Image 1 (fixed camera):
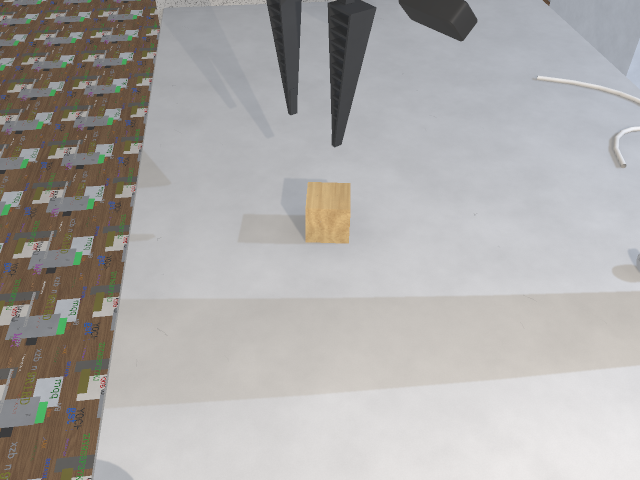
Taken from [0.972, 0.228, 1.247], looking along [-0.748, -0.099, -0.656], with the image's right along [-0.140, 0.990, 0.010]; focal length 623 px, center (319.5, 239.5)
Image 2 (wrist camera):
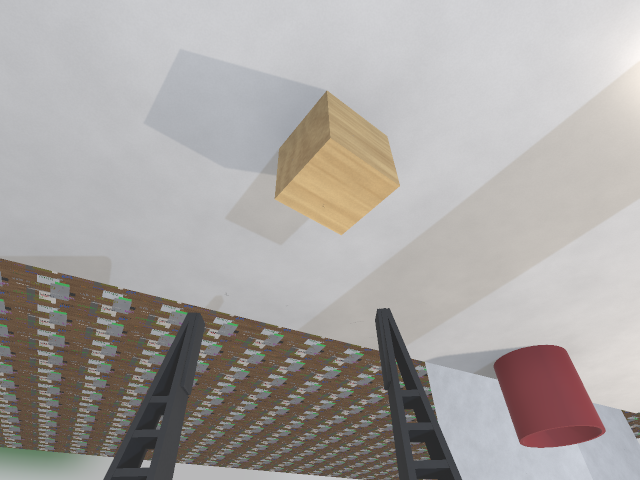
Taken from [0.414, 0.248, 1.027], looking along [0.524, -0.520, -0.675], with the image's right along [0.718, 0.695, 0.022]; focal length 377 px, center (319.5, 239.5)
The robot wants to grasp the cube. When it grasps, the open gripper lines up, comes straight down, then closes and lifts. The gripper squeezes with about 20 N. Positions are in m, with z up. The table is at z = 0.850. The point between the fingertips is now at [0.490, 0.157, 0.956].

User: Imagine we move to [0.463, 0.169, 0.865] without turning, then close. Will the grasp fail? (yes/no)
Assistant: yes

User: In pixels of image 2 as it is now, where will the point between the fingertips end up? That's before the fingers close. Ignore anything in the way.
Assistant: [269, 115]
